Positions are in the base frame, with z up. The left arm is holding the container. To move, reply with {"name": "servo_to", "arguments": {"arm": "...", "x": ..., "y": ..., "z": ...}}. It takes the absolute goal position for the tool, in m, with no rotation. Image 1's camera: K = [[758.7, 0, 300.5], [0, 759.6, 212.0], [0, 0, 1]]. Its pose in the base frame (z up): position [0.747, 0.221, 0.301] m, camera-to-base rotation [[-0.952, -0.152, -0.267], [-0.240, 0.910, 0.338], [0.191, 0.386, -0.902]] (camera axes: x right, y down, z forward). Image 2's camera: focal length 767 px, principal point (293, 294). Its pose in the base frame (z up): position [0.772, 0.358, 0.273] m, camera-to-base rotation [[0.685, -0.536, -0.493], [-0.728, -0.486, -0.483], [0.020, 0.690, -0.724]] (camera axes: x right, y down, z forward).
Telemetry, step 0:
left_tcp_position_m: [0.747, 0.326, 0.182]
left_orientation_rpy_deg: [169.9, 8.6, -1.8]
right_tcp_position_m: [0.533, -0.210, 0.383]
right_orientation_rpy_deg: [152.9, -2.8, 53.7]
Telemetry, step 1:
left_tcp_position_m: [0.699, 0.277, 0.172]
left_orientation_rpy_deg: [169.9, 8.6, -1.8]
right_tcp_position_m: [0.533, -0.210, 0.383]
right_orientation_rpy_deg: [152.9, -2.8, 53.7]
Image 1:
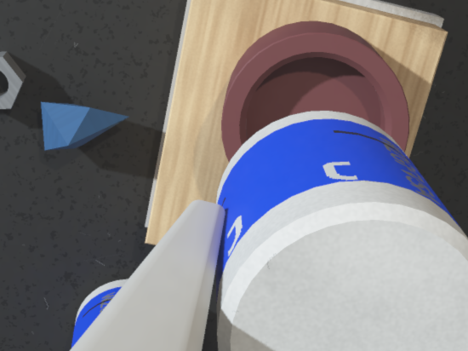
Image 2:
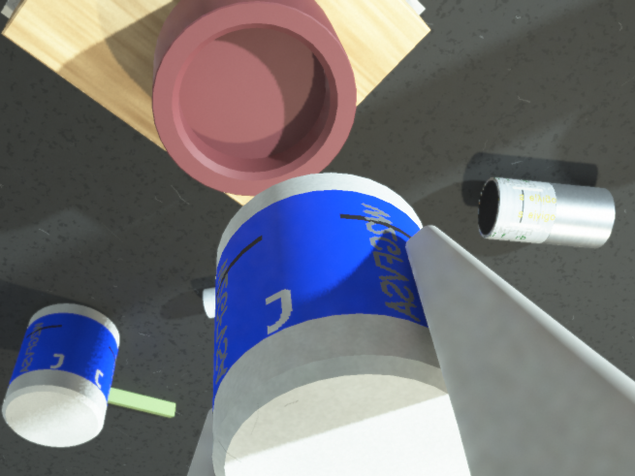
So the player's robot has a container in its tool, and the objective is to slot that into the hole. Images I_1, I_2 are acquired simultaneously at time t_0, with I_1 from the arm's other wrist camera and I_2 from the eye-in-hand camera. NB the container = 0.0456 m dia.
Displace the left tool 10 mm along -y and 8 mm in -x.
{"name": "servo_to", "arguments": {"arm": "left", "x": 0.691, "y": 0.267, "z": 0.172}}

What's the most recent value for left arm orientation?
[169.9, 8.6, -1.8]

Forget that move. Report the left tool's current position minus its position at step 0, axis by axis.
[-0.048, -0.049, -0.010]

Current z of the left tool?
0.172 m
